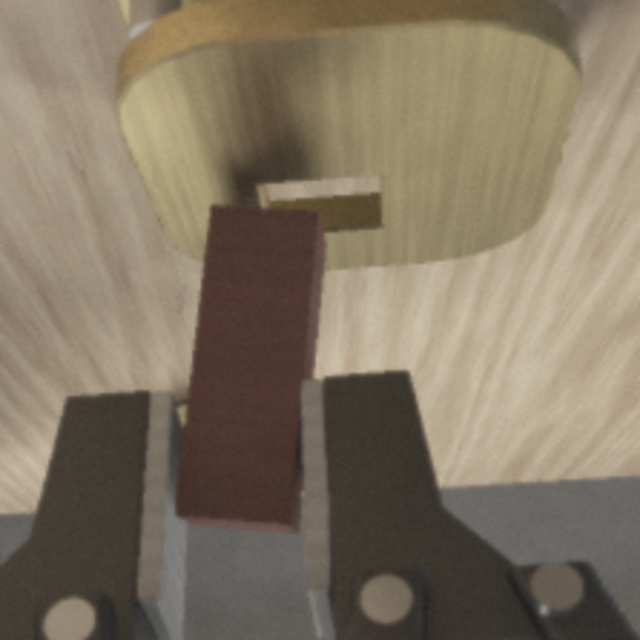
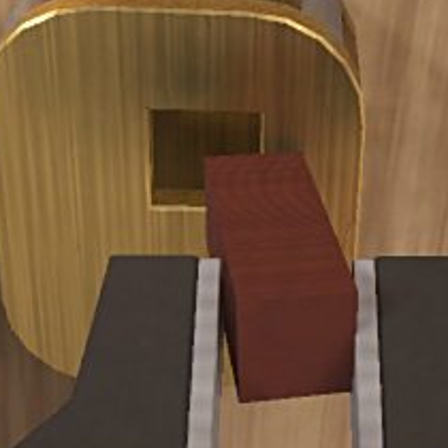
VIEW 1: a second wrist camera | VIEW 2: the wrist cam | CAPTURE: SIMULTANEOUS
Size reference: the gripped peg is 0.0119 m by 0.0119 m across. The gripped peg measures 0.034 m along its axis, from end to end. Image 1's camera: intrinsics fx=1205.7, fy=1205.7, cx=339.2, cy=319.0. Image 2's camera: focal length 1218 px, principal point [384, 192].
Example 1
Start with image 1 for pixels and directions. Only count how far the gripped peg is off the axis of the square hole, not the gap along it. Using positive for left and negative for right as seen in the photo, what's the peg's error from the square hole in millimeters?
+6.2 mm
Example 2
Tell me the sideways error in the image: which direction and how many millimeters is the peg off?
Left, 6.2 mm
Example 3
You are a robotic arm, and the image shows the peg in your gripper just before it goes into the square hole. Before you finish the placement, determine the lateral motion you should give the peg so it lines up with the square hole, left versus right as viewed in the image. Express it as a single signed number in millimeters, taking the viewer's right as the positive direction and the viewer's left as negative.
+6.2 mm
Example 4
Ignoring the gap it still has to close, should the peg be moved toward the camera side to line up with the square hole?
No
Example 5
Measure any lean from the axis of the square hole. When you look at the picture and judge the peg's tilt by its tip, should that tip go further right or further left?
The tip should go further left.
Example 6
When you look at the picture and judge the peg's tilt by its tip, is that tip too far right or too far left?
The tip is too far right.
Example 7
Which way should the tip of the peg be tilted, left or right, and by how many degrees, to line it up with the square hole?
Left, 8.7 degrees
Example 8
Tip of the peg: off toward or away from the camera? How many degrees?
Toward, 5.7°
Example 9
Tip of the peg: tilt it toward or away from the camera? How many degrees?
Away, 5.7°
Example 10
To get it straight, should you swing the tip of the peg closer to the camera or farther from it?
farther
